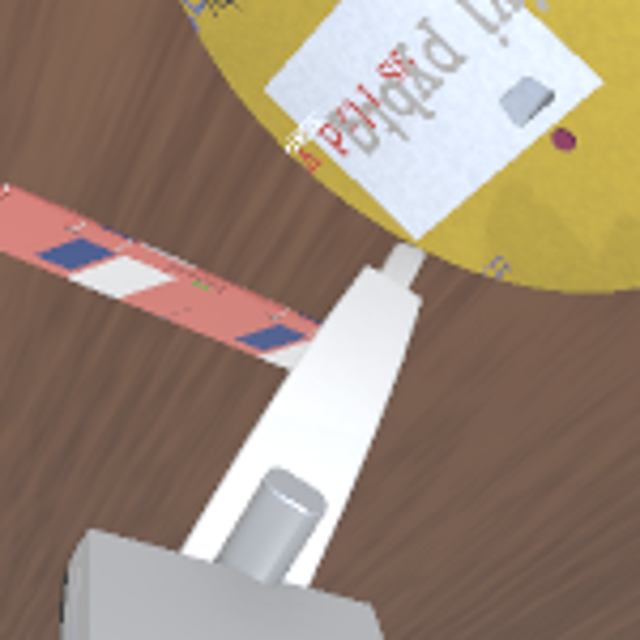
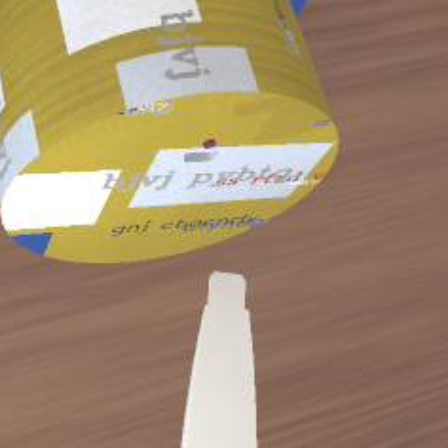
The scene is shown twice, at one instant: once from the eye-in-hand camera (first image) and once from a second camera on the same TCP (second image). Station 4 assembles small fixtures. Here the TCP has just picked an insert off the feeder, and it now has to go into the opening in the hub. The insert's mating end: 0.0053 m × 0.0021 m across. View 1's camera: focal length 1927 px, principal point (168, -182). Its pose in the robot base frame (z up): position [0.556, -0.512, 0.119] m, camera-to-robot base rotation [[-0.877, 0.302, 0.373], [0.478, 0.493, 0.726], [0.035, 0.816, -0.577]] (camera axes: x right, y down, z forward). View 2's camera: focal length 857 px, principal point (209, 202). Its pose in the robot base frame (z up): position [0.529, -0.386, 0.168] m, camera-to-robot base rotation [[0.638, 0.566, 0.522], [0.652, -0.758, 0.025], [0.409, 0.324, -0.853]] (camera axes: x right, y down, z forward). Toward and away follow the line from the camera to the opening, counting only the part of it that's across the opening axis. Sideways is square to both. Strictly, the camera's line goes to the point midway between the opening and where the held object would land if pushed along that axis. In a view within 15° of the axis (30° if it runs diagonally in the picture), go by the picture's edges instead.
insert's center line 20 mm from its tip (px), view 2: (220, 405)
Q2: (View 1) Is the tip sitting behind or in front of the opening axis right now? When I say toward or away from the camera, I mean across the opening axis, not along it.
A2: in front
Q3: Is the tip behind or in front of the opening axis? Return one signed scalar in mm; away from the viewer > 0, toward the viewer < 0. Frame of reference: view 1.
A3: -1
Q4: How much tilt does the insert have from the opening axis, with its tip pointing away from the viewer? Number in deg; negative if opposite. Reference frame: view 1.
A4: 20
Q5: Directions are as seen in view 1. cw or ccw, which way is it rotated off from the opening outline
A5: ccw
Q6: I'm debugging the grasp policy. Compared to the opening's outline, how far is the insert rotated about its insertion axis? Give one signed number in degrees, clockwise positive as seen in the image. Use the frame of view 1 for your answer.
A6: -12°
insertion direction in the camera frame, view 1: [0.61, -0.48, 0.63]
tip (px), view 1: (401, 264)
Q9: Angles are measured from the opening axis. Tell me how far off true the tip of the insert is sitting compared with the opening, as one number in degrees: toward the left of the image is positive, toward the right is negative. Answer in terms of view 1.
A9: 7°
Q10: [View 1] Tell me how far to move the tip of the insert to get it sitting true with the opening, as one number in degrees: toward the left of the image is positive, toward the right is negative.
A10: -7°
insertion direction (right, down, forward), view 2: [-0.25, -0.88, 0.41]
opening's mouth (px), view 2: (200, 157)
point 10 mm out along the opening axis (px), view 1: (459, 176)
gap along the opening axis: 21 mm
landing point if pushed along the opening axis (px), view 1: (541, 99)
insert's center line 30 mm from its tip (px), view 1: (258, 535)
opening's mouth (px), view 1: (525, 100)
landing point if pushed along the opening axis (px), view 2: (193, 154)
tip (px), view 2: (227, 276)
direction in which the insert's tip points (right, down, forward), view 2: [0.06, -0.80, 0.60]
